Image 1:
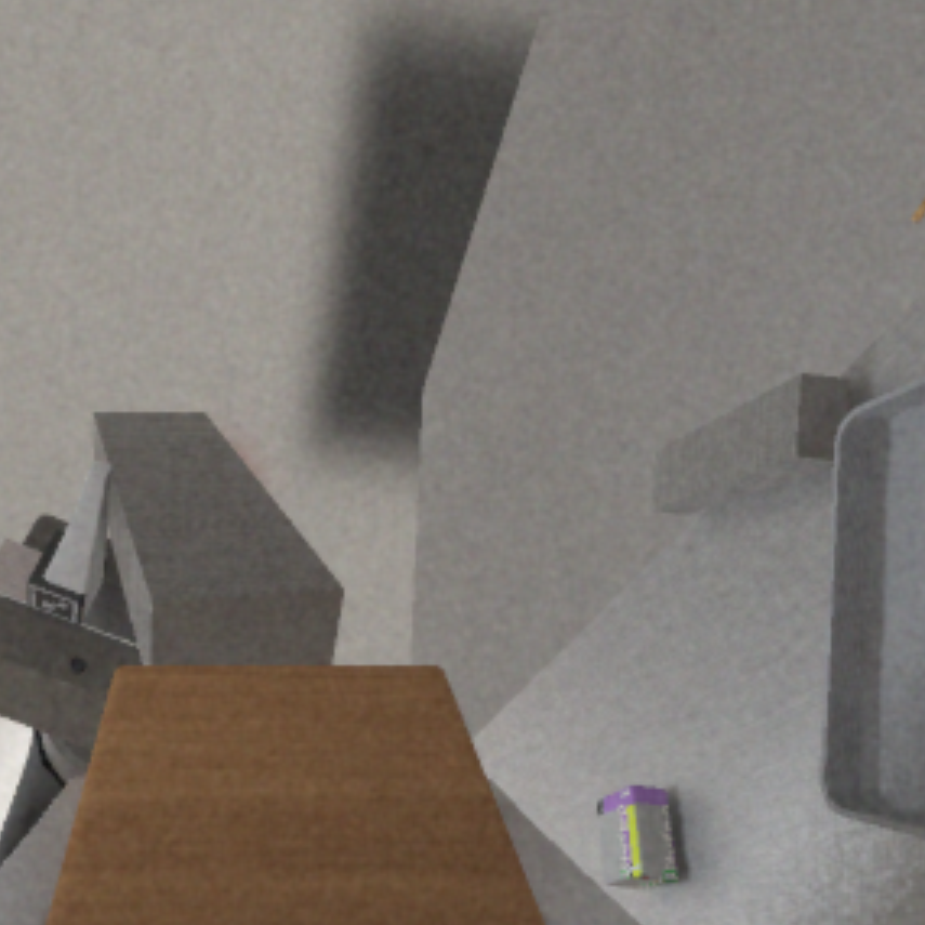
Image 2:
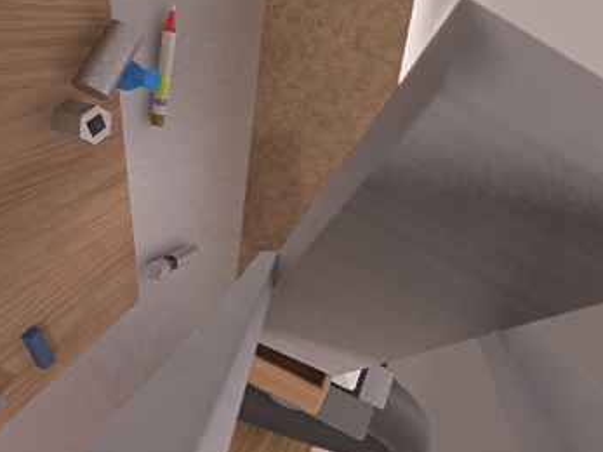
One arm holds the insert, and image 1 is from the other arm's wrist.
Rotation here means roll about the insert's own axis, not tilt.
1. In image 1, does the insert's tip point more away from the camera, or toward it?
toward
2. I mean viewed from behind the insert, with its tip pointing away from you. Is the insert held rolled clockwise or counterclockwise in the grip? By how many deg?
17° clockwise
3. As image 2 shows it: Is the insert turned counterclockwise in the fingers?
no
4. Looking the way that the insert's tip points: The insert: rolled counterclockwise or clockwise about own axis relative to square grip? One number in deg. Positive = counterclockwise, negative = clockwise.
-17
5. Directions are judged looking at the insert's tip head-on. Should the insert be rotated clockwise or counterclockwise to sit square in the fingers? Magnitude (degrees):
17° clockwise
